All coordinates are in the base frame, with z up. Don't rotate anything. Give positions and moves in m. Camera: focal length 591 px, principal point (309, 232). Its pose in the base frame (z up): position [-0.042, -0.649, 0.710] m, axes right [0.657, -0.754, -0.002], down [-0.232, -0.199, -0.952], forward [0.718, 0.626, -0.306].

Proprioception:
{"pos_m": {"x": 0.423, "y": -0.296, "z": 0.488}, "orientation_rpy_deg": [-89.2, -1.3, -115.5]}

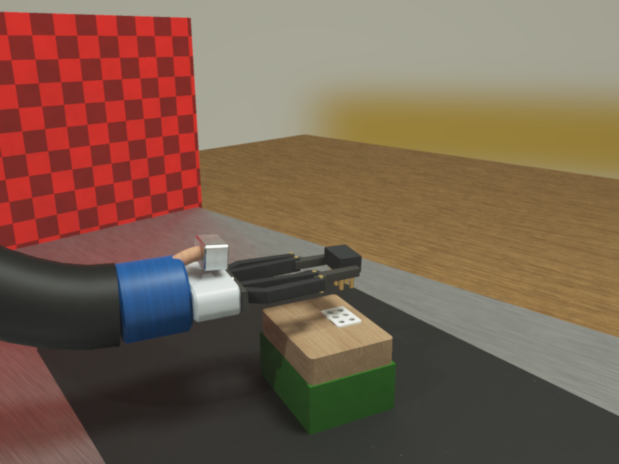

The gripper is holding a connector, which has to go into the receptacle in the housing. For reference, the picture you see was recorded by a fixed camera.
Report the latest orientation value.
[-89.2, -1.3, -115.5]

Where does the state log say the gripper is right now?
{"x": 0.423, "y": -0.296, "z": 0.488}
